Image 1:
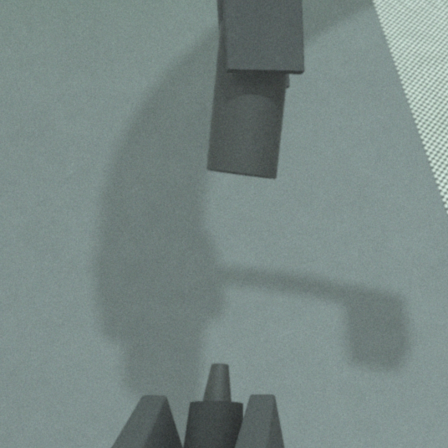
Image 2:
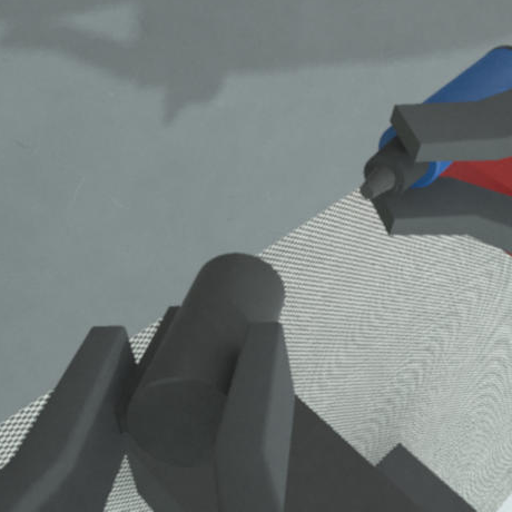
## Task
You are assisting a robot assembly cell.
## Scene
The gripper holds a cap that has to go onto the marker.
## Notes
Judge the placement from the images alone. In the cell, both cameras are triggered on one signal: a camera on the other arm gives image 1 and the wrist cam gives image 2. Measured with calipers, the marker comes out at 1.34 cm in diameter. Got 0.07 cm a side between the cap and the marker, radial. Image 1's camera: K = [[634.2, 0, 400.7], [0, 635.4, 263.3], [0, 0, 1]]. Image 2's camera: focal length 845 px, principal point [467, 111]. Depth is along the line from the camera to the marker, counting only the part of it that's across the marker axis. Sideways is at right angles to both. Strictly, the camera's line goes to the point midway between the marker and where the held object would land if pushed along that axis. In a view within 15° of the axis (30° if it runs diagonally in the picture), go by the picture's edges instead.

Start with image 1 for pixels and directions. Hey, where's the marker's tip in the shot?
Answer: [220, 364]
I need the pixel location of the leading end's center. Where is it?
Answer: [241, 174]
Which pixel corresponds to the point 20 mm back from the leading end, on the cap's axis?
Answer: [249, 97]
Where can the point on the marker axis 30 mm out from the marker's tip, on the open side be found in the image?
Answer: [229, 245]
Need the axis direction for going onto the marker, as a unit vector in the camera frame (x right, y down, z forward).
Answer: [0.01, 0.95, -0.30]
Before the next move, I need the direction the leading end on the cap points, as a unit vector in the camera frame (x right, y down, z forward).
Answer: [-0.12, 0.99, 0.09]
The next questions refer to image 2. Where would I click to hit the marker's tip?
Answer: [366, 191]
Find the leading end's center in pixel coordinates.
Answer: [240, 291]
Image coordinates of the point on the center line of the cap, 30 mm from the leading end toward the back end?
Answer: [197, 393]
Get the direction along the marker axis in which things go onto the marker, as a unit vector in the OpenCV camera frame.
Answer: [0.40, -0.34, 0.85]
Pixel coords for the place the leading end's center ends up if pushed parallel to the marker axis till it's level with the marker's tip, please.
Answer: [365, 186]
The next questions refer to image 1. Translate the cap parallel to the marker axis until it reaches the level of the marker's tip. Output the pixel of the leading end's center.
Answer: [226, 365]
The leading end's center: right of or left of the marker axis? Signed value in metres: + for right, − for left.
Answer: 0.0016
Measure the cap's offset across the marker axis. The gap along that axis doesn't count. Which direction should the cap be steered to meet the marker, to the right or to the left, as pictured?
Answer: It should be steered to the left.
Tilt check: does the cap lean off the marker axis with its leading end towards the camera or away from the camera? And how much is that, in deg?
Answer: Away, 24°
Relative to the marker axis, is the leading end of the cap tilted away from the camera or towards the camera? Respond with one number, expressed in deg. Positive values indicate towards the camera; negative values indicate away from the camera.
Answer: -24
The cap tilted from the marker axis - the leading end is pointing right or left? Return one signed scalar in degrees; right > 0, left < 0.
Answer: -1
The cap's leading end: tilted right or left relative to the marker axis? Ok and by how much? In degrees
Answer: Left, 1°
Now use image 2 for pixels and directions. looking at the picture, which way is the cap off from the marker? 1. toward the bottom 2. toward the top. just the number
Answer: 2
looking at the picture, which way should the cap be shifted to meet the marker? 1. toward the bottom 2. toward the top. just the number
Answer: 1
